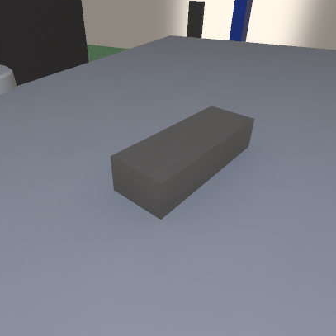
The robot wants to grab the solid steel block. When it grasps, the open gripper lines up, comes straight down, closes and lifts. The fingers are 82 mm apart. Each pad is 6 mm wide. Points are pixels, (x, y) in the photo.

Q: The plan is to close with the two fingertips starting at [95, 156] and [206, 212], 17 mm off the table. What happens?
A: It swings in the fingers, since they grip too far from its center of mass.
